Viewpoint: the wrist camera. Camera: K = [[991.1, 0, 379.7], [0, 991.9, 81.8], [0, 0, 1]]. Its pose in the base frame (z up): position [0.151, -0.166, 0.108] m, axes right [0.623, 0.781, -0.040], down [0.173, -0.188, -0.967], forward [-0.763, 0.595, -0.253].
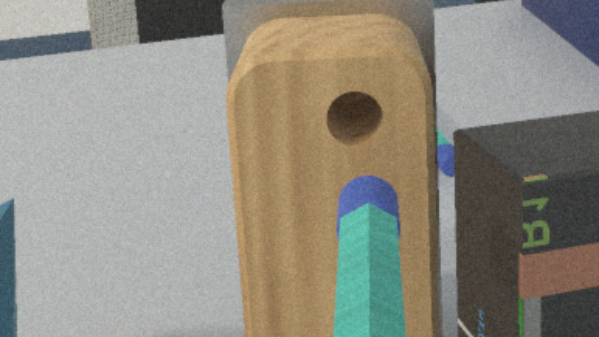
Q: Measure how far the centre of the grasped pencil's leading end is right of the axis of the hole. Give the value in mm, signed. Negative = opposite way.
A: 1.2

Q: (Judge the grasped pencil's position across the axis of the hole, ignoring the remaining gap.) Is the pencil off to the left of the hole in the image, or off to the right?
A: It's off to the right.

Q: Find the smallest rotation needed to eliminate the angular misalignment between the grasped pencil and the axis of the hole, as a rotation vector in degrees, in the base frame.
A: [0, 0, 1]

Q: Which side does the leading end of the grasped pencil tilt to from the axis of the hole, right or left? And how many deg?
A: 1° right

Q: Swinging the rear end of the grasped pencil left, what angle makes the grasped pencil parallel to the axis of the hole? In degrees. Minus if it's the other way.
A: -1

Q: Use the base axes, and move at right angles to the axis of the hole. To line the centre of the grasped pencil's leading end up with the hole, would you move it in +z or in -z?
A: +z

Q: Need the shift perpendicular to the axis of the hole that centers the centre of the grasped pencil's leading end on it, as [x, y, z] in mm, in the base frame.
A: [-0.8, -1.0, 3.4]

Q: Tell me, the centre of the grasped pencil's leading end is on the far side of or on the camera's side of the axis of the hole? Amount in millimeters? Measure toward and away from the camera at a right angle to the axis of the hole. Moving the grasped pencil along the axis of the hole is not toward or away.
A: 3.4 mm to the far side

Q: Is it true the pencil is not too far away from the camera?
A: No
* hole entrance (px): (354, 119)
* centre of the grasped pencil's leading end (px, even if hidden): (368, 201)
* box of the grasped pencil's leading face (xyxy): [345, 180, 390, 221]
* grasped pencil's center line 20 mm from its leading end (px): (368, 264)
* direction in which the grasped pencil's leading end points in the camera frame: [-0.02, -0.26, 0.97]
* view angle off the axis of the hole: 17°
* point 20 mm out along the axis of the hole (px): (356, 158)
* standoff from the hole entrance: 28.1 mm
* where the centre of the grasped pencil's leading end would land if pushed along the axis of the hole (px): (363, 138)
